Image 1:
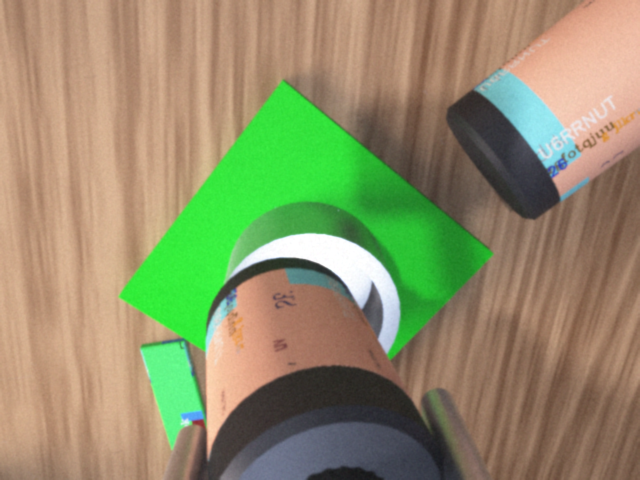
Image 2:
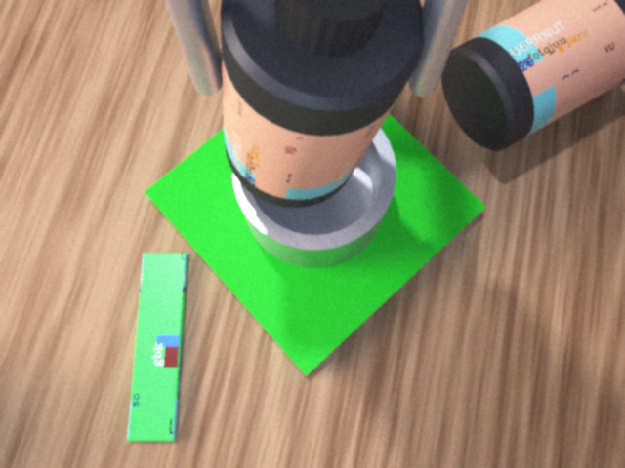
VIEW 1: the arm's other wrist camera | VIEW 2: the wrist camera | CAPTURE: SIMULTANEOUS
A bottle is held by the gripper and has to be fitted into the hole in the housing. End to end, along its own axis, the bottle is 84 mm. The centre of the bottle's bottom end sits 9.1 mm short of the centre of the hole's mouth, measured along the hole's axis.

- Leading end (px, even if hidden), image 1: [282, 323]
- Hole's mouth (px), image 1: [309, 319]
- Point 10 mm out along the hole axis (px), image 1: [310, 335]
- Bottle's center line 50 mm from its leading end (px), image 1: [313, 434]
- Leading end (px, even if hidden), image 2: [291, 146]
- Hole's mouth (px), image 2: [314, 170]
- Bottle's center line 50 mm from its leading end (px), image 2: [312, 66]
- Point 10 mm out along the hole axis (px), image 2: [314, 159]
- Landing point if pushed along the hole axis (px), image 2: [292, 156]
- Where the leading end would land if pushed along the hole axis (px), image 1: [282, 308]
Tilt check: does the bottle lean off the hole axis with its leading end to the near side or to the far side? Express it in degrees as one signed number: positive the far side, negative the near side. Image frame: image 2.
1
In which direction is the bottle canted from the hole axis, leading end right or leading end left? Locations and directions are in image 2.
Left
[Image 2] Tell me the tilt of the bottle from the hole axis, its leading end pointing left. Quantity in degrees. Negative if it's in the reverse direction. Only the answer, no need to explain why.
8
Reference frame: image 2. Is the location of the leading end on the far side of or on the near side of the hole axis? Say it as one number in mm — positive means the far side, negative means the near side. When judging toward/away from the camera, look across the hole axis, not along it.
5.6
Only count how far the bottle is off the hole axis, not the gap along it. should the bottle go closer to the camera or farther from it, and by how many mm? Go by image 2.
closer to the camera, 5.6 mm
